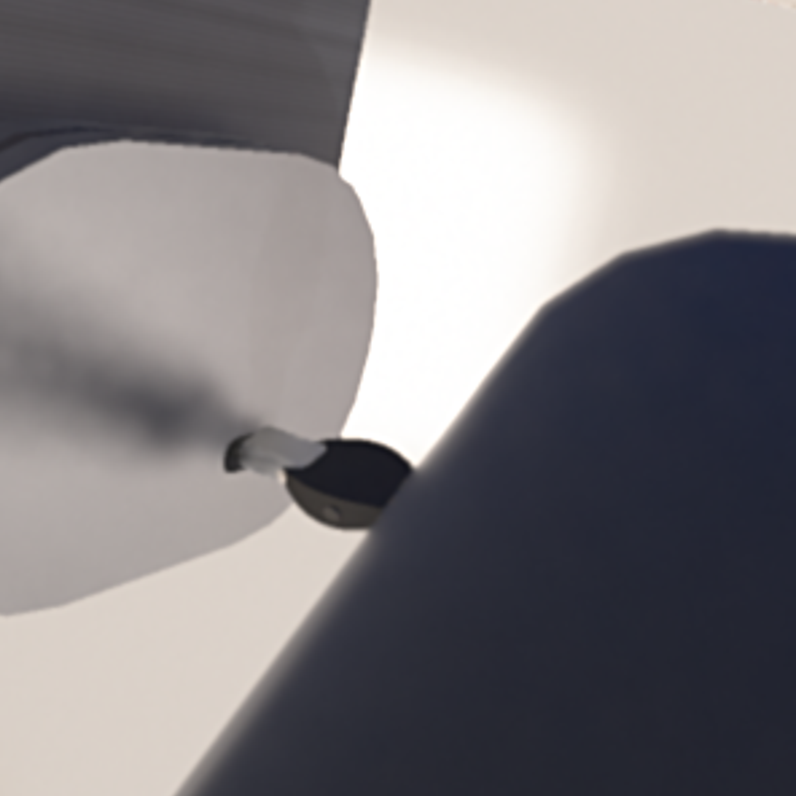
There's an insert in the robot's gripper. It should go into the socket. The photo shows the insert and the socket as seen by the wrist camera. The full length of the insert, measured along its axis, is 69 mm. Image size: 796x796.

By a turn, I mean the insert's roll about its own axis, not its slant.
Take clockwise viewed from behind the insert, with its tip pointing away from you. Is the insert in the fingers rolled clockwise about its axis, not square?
No
